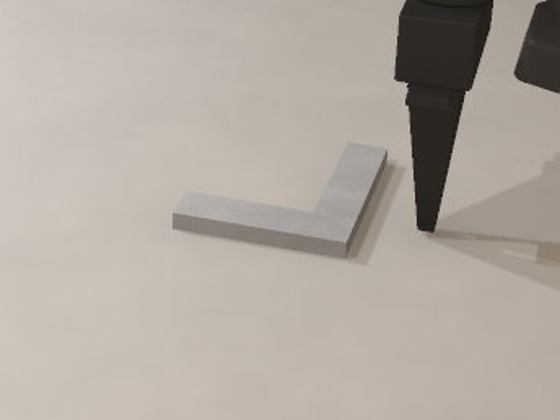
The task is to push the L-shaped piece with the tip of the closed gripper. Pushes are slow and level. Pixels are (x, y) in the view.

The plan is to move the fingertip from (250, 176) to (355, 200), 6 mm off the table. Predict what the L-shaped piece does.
It slides, and turns clockwise by about 10° (seen from above).
